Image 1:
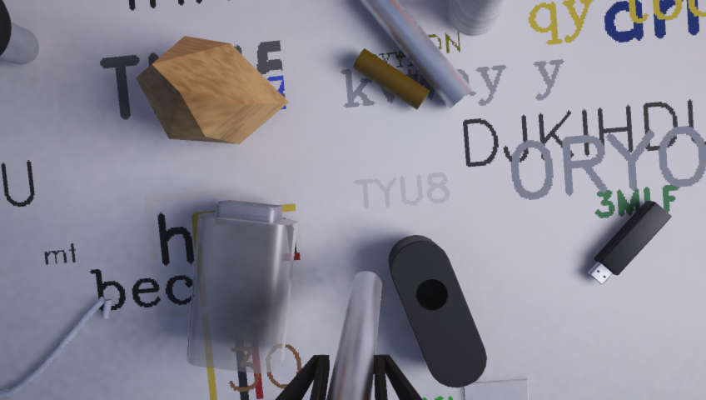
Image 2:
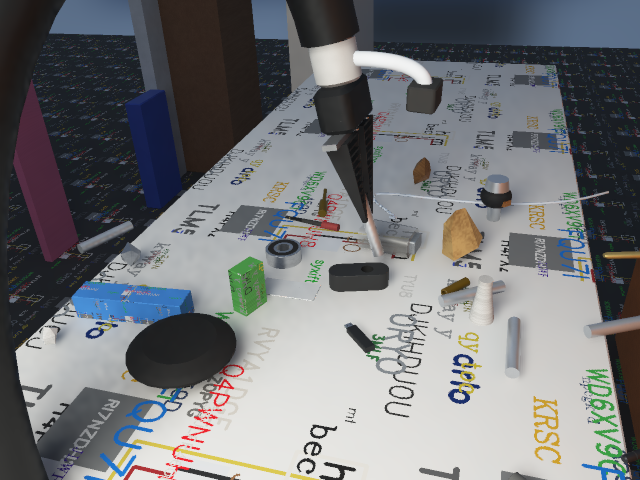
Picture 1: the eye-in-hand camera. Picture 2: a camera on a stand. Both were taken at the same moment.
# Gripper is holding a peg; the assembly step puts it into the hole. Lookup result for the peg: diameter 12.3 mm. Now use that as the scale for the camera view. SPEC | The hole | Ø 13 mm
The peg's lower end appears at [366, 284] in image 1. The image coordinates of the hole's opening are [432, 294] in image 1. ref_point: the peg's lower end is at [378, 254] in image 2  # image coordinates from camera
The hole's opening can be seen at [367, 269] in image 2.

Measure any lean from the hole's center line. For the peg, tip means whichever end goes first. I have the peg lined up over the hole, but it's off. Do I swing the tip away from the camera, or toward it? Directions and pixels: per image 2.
Away from the camera.
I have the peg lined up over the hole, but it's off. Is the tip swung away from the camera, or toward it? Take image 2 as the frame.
Toward the camera.
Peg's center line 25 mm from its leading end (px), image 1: [360, 324]
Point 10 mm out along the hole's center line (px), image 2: [367, 261]
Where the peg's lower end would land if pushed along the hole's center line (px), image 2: [378, 256]
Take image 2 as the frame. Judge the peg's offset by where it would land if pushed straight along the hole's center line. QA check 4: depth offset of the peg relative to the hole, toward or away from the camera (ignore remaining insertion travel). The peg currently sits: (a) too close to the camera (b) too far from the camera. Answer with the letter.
b
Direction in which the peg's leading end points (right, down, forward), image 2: [0.31, 0.90, 0.30]
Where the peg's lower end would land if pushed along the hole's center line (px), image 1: [366, 282]
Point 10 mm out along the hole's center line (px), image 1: [436, 301]
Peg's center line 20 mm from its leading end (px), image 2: [373, 237]
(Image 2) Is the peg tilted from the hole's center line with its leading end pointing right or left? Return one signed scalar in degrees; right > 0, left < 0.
17
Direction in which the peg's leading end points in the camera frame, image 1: [0.12, -0.37, 0.92]
